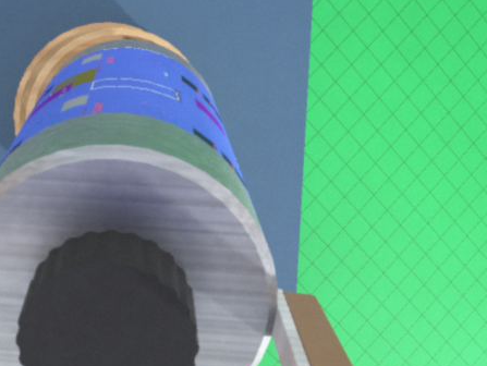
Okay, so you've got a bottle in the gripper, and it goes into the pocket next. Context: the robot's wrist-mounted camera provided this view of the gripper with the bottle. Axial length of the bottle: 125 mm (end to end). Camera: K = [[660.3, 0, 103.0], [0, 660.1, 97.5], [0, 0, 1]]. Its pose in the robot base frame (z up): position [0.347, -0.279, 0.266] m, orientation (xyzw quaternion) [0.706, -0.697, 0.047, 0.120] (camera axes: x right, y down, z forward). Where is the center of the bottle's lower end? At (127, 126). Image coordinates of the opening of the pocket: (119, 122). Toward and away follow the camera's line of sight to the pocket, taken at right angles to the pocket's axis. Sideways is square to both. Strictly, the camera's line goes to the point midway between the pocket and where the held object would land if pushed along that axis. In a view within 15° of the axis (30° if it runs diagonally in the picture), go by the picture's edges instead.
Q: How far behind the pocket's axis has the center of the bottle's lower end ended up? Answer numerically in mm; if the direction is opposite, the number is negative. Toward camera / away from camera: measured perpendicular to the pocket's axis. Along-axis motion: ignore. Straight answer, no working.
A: -0.2
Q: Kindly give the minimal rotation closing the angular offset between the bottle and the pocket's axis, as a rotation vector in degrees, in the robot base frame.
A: [17, 10, 0]
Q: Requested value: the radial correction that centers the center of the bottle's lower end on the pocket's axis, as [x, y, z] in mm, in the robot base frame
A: [0.0, -0.2, 0.0]
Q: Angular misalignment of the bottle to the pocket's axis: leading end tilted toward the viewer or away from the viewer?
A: away
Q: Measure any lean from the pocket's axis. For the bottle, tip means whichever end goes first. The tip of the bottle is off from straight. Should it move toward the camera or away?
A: toward
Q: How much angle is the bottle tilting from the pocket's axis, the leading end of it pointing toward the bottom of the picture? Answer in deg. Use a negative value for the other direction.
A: -16.2
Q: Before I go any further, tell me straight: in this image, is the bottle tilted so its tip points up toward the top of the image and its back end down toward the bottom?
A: Yes
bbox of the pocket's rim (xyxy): [33, 35, 201, 207]
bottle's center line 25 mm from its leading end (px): (124, 150)
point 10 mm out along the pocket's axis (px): (126, 125)
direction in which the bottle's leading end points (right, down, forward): [0.06, -0.26, 0.96]
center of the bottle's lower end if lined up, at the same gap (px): (127, 126)
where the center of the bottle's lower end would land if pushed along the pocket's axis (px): (119, 122)
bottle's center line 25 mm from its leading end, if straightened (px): (148, 137)
